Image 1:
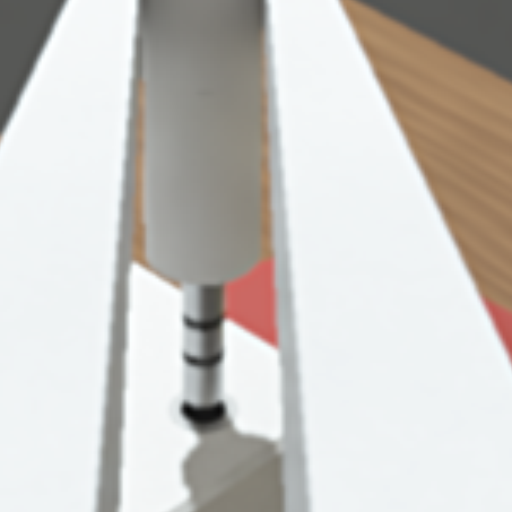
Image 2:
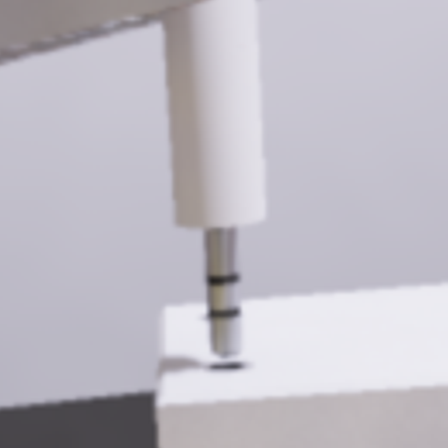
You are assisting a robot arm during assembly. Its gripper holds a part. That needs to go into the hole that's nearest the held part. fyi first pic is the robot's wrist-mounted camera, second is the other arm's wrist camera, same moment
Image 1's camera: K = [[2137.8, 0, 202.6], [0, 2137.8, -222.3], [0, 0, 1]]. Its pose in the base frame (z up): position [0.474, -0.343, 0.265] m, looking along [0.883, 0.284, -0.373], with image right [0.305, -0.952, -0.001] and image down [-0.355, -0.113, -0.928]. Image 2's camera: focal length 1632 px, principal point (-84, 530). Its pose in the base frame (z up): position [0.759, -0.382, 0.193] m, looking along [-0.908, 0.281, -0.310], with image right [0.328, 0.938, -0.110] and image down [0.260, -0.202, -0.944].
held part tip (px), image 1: (203, 397)
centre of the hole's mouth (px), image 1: (203, 410)
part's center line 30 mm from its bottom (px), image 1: (203, 72)
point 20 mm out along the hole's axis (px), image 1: (203, 199)
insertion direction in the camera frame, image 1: [0.00, 0.93, 0.37]
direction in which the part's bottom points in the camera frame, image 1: [0.00, 0.93, 0.37]
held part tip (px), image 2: (226, 355)
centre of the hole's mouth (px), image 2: (227, 367)
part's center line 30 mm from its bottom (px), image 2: (211, 58)
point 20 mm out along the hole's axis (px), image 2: (217, 174)
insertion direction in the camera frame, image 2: [0.11, 0.94, 0.31]
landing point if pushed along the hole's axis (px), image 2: (227, 366)
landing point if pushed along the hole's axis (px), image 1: (203, 410)

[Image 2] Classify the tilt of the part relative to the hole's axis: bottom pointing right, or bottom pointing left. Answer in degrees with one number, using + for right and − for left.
0

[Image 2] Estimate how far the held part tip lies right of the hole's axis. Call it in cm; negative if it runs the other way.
0.0
